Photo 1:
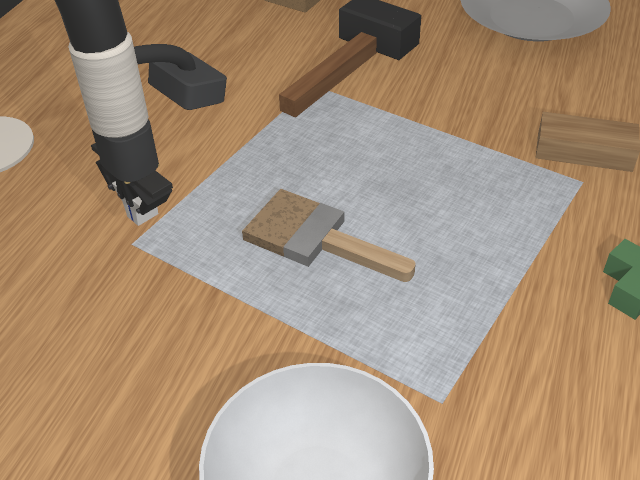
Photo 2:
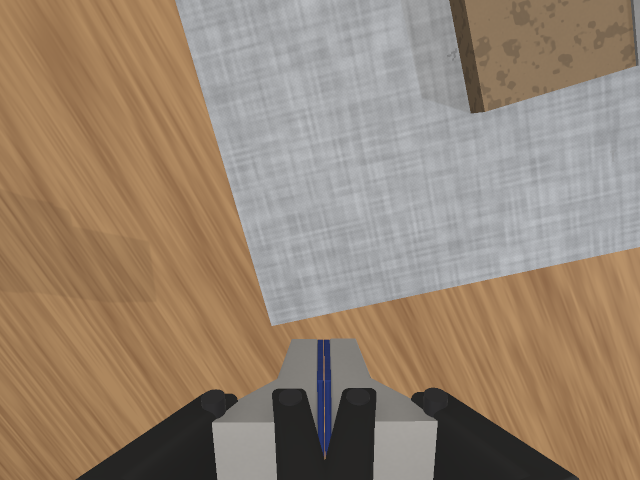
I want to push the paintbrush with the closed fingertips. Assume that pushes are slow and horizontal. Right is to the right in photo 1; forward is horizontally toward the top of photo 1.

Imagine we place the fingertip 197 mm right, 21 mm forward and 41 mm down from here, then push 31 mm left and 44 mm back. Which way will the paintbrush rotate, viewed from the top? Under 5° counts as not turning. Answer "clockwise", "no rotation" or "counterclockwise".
clockwise
